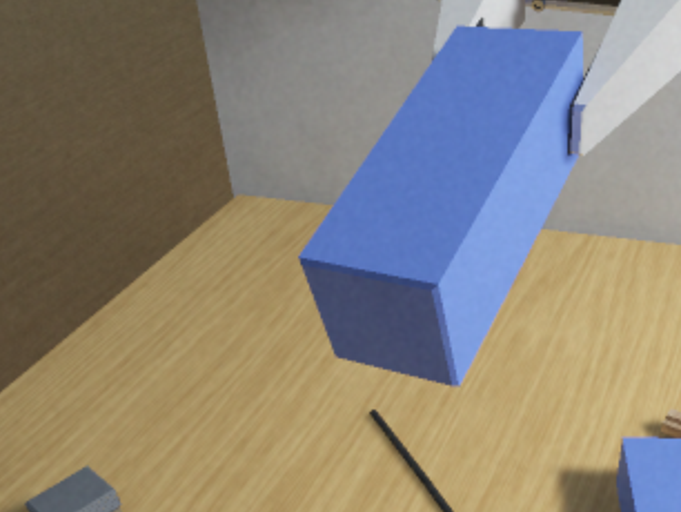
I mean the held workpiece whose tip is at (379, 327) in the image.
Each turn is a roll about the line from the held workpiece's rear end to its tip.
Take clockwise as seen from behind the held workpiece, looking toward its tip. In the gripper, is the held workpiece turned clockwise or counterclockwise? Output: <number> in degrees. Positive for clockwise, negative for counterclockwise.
4
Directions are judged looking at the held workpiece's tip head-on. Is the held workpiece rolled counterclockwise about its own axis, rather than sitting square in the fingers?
Yes
